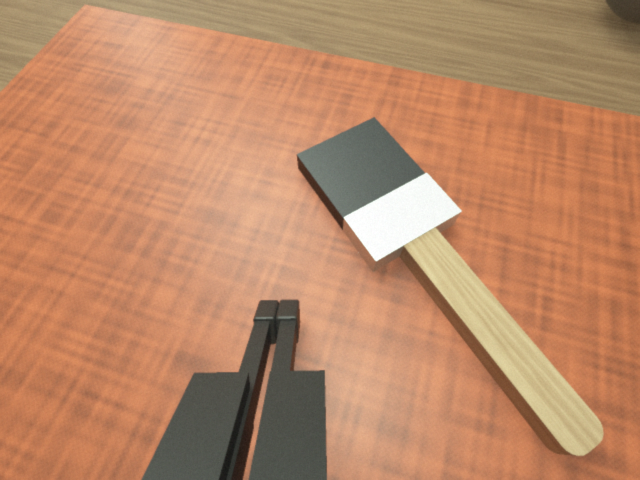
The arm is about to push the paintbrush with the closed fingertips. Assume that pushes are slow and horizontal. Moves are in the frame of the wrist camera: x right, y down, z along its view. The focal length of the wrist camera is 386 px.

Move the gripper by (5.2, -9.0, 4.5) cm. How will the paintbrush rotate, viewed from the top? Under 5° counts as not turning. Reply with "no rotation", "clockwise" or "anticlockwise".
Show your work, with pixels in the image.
The push goes from (279, 312) to (383, 132).
In the image, it goes mostly up.
The center of mass is at (412, 236).
The push's line passes left of the center of mass.
Pushing up, left of the center of mass, turns it clockwise.
Answer: clockwise

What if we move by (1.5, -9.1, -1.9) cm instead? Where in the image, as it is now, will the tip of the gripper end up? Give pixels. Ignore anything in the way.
(314, 84)
